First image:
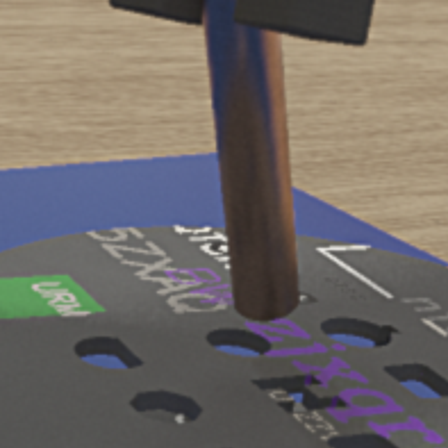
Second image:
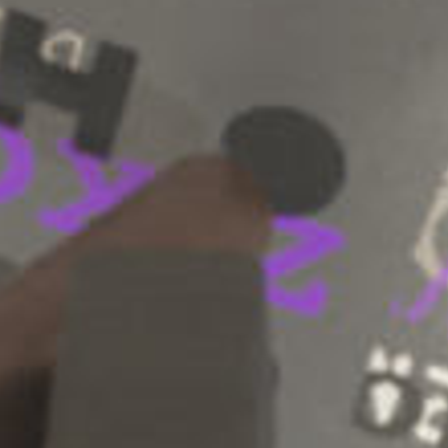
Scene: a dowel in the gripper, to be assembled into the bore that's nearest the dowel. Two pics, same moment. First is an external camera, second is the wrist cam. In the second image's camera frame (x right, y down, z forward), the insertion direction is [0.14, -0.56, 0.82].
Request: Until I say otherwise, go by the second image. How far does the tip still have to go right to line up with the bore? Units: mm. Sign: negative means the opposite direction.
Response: 3.7

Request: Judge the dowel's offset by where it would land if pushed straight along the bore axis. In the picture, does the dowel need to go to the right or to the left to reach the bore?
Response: It needs to go to the right.

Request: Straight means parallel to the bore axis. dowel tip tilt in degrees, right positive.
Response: 9

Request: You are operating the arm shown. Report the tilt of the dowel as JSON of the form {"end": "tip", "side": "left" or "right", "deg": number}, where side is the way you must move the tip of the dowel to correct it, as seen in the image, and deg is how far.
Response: {"end": "tip", "side": "left", "deg": 9}

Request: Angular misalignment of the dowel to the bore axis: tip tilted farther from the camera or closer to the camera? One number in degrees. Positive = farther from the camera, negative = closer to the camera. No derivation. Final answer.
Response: 20

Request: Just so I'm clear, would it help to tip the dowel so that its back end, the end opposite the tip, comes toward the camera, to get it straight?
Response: No
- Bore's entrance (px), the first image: (239, 341)
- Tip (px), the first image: (266, 300)
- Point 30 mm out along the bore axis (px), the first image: (270, 151)
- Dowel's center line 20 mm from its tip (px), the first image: (256, 187)
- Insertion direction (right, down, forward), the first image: [-0.12, 0.90, 0.42]
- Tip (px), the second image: (207, 219)
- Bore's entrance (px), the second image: (280, 162)
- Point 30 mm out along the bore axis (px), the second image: (196, 408)
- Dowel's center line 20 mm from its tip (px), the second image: (132, 283)
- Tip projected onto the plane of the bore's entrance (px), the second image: (230, 158)
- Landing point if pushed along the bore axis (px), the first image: (257, 351)
